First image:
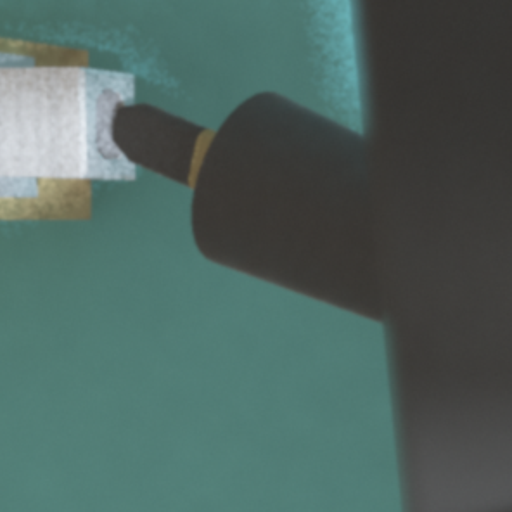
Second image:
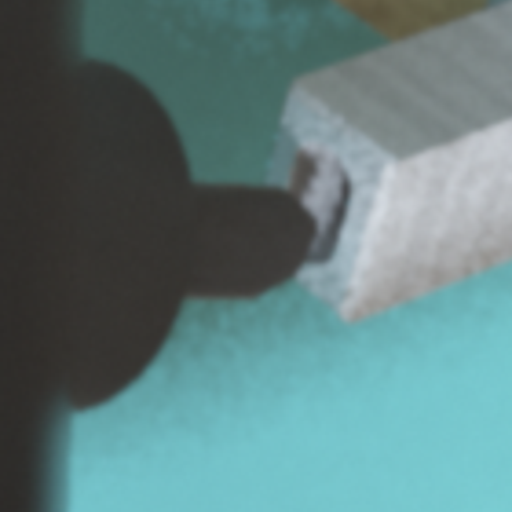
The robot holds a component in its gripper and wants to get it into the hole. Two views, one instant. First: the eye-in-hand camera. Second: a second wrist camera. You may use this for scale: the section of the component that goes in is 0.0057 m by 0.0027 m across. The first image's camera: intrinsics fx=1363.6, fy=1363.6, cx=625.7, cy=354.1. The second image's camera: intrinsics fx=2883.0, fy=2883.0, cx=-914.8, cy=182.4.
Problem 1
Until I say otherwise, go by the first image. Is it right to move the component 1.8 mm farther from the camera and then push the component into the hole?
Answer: No. Tilt the component's rear end 20° up in the image and 5° closer to the camera, pivoting on its leading end. Twist it 7° clockwise, as seen from its rear end. Then make that move, and guide it straight in.
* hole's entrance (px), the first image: (110, 125)
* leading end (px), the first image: (119, 124)
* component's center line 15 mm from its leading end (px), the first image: (258, 183)
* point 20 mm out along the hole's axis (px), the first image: (290, 126)
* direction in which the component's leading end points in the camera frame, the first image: [-0.89, -0.38, 0.23]
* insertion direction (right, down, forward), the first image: [-0.92, -0.07, 0.38]
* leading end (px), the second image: (296, 244)
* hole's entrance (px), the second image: (314, 205)
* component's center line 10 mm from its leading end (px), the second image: (131, 238)
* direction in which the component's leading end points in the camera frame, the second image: [0.91, 0.03, 0.41]
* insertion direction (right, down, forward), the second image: [0.91, -0.30, 0.29]
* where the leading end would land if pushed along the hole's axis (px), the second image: (342, 226)
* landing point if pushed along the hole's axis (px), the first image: (96, 124)

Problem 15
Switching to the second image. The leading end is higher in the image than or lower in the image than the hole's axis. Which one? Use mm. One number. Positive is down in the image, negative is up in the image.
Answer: 1.4
